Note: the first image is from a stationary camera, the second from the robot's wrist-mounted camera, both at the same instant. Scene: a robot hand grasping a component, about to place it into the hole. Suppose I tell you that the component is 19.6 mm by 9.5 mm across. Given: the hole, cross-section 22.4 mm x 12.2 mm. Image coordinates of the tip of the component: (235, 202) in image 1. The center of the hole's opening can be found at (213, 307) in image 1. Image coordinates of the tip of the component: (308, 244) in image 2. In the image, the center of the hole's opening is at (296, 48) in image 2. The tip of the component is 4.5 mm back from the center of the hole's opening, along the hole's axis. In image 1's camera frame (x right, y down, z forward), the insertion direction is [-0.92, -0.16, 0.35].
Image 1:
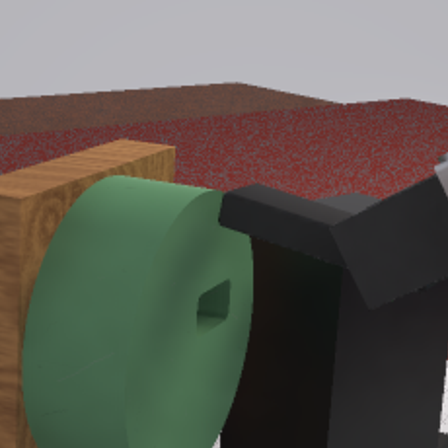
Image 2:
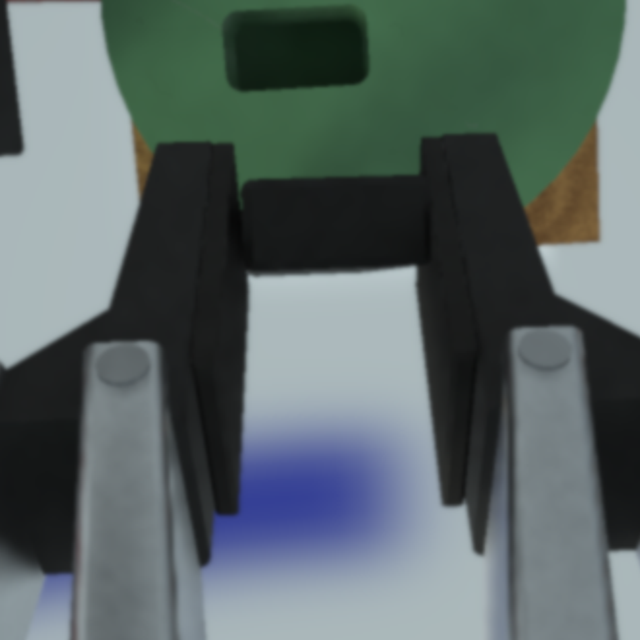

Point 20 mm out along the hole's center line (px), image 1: (282, 320)
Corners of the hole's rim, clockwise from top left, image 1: (198, 296), (231, 276), (228, 318), (195, 340)
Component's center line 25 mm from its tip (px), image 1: (320, 230)
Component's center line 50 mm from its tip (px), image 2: (332, 226)
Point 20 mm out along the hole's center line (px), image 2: (292, 36)
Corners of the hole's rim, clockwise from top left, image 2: (220, 11), (365, 3), (370, 84), (227, 93)
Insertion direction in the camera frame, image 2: [-0.04, -0.18, 0.98]
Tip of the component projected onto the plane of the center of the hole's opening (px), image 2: (309, 241)
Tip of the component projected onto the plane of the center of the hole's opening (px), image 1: (220, 200)
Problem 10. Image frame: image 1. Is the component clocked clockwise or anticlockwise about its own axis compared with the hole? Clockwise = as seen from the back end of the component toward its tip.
Clockwise
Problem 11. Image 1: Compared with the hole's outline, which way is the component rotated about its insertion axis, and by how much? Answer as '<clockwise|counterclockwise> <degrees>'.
clockwise 2
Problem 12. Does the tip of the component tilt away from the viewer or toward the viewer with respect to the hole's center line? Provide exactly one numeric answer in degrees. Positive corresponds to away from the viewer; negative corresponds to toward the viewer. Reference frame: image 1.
2
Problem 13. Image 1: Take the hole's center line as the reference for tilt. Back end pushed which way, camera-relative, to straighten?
Away from the camera.
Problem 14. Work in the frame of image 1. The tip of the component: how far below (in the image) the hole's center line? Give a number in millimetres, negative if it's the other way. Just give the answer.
-29
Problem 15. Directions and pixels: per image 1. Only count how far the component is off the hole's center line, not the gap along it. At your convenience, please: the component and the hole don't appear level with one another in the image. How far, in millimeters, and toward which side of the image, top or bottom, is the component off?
Toward the top, 29 mm
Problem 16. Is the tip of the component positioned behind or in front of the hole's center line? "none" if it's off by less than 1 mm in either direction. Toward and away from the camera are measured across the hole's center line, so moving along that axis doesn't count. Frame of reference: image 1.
In front
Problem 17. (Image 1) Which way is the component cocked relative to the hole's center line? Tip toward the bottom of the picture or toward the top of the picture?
Up
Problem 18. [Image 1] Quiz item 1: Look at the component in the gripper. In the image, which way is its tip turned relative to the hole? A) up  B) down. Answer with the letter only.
A
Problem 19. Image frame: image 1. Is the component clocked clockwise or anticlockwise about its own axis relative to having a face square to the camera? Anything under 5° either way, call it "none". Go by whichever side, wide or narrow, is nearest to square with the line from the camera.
Anticlockwise
